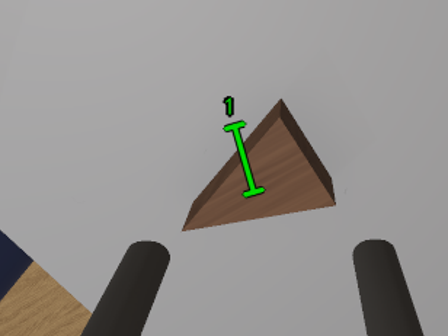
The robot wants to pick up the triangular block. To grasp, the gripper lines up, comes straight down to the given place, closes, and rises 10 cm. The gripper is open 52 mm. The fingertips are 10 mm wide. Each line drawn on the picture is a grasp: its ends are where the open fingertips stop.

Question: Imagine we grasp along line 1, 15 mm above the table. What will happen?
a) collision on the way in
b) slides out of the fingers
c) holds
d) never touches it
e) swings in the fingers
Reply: a
